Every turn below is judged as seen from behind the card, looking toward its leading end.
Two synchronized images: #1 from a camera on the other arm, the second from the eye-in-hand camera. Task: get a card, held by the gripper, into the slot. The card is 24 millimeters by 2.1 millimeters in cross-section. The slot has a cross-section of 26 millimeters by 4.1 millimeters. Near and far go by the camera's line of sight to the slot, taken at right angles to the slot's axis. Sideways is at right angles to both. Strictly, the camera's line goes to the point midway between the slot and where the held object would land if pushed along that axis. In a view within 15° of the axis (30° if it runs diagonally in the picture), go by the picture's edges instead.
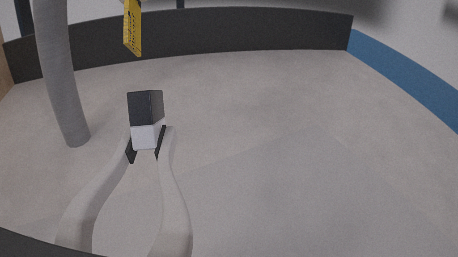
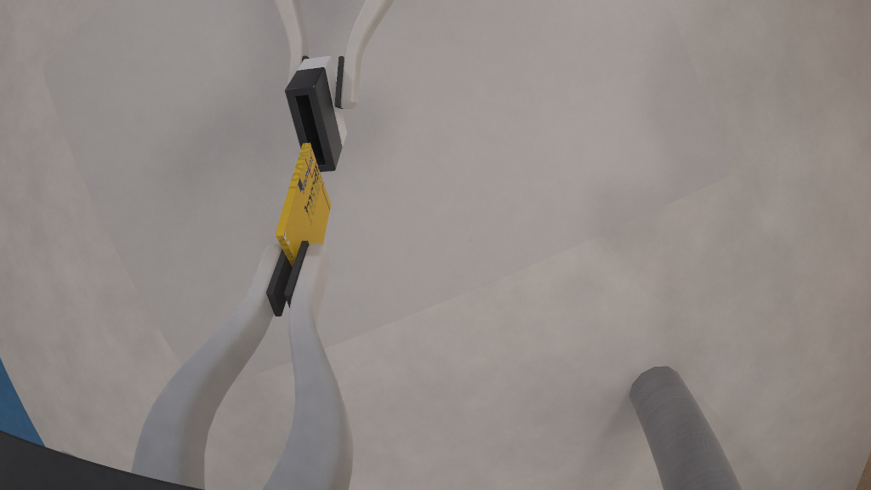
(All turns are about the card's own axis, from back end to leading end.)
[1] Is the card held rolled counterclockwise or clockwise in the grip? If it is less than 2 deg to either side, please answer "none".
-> Counterclockwise
